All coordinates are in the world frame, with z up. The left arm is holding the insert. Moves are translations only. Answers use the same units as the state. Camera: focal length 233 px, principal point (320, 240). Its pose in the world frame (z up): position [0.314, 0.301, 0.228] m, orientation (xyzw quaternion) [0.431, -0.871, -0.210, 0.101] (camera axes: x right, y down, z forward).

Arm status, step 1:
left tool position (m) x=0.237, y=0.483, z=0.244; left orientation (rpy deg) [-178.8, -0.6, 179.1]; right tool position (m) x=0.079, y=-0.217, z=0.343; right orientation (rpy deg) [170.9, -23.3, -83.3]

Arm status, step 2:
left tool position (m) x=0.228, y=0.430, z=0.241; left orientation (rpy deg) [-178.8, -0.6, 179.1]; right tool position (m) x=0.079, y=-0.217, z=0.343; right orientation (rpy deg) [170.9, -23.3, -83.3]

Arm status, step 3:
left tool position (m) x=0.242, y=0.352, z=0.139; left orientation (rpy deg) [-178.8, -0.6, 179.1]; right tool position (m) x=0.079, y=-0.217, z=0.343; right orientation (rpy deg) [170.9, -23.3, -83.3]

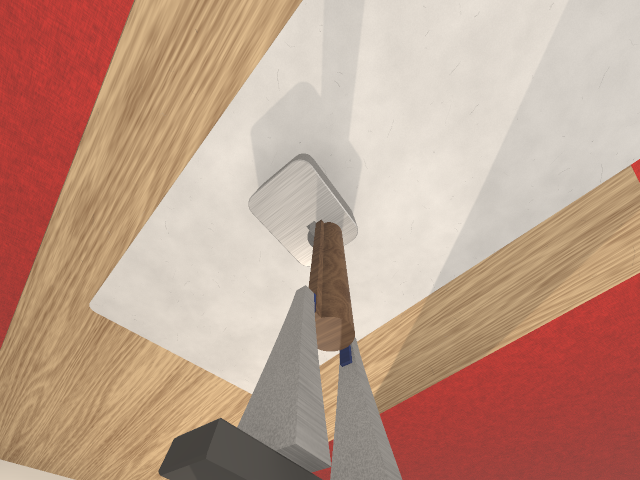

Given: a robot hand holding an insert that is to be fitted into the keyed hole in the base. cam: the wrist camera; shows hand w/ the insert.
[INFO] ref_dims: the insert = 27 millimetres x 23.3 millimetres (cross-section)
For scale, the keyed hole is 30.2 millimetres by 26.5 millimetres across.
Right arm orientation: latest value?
[170.9, -23.3, -83.3]
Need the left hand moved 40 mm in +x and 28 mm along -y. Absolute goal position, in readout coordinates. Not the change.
x=0.282, y=0.324, z=0.139
